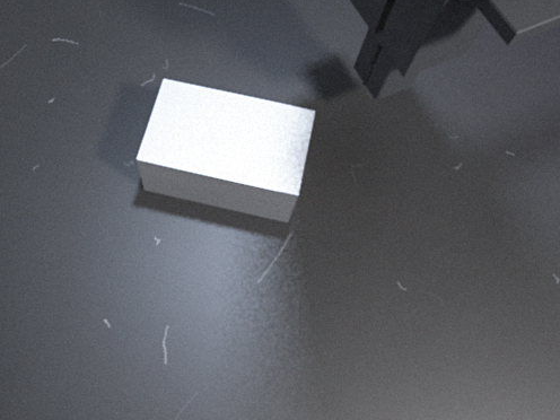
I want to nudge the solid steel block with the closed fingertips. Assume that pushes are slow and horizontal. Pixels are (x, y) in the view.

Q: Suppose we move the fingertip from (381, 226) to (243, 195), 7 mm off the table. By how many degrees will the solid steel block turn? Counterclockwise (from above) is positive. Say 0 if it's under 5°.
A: -23
